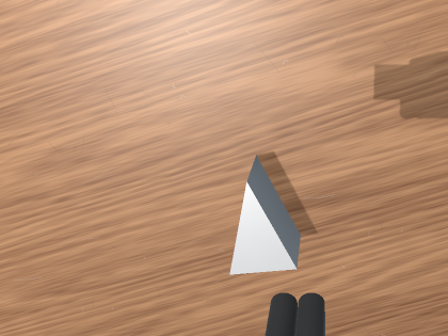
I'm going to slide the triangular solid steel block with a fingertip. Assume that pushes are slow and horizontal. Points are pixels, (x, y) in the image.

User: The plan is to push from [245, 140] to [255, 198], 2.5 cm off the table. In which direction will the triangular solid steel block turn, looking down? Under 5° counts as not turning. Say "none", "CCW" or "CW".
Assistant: none
